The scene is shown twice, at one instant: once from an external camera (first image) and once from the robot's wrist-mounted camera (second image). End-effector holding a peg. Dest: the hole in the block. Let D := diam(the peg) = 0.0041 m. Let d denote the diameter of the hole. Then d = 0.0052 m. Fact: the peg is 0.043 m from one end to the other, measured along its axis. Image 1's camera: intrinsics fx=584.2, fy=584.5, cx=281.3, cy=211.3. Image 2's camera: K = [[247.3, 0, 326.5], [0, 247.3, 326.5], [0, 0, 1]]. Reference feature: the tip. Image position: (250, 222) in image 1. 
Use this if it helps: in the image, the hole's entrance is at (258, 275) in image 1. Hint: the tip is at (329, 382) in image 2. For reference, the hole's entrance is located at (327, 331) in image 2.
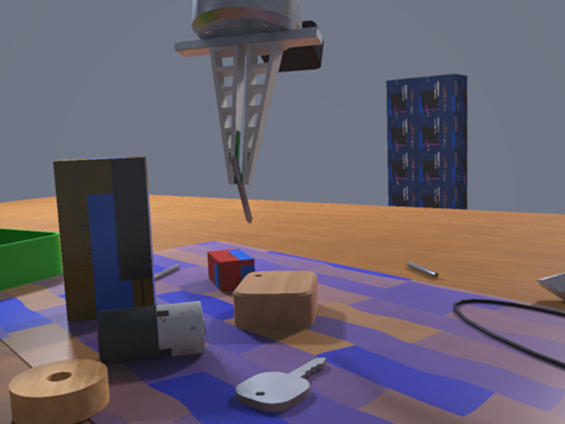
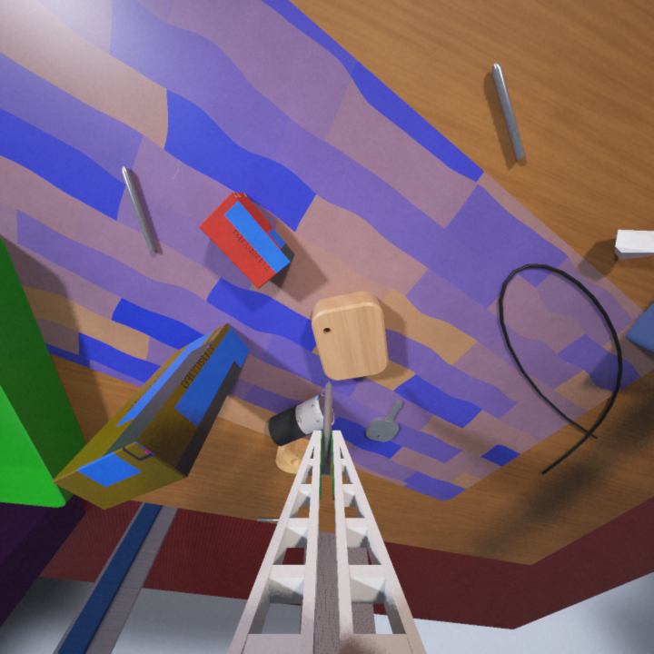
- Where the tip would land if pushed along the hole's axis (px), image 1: (252, 280)
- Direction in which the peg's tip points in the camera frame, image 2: [0.04, -0.77, 0.64]
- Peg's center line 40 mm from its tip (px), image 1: (234, 162)
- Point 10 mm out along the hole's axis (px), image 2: (327, 339)
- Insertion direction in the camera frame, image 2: [0.00, -0.48, 0.88]
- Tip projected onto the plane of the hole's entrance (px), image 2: (328, 346)
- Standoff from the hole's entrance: 36 mm
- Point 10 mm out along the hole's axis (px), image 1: (257, 260)
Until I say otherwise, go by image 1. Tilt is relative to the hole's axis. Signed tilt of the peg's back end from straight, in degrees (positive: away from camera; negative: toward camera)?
-19°
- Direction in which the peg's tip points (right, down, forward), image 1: [0.19, 0.87, 0.45]
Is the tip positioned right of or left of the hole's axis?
Left
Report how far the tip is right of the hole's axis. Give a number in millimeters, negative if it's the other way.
-4
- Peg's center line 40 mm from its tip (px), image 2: (325, 466)
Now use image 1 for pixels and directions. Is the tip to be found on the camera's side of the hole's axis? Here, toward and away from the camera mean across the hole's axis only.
Yes
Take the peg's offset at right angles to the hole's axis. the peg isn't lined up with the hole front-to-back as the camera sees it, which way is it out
forward, toward the camera
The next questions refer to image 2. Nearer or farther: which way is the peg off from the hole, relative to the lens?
Farther
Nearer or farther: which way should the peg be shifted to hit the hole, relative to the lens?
Nearer
